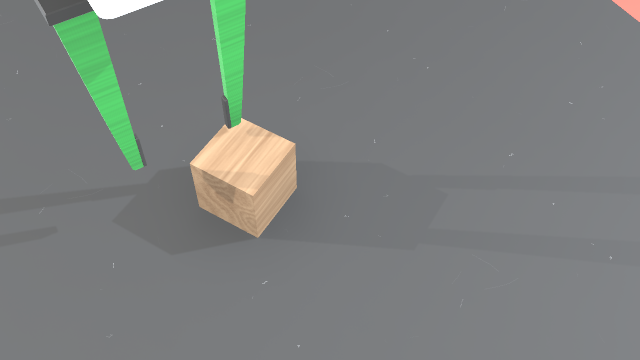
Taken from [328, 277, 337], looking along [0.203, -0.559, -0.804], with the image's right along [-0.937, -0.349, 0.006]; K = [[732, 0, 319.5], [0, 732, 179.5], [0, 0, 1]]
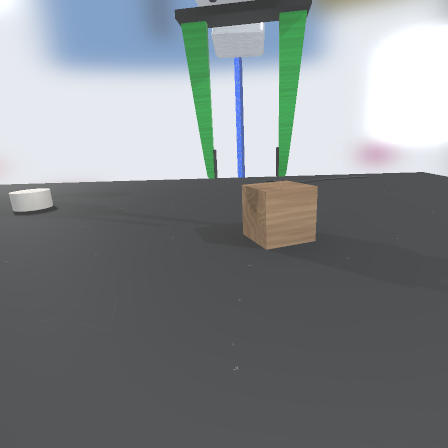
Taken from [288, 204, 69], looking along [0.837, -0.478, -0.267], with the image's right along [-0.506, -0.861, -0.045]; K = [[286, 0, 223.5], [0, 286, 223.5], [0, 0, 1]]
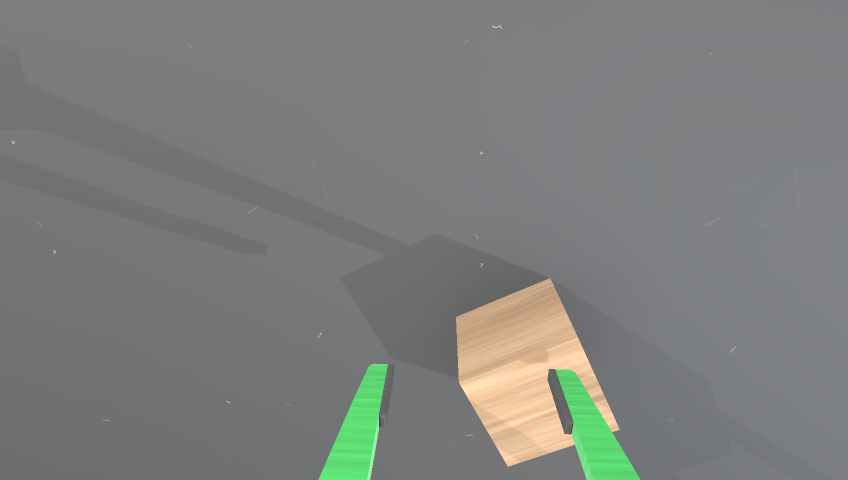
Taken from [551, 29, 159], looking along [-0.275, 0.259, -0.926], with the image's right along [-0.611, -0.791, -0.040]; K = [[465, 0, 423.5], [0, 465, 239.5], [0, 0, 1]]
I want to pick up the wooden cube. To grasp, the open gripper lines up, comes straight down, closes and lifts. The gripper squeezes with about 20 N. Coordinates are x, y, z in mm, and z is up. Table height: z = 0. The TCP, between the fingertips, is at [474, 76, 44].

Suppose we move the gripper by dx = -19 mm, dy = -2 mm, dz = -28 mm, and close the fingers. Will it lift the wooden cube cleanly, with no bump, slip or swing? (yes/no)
no
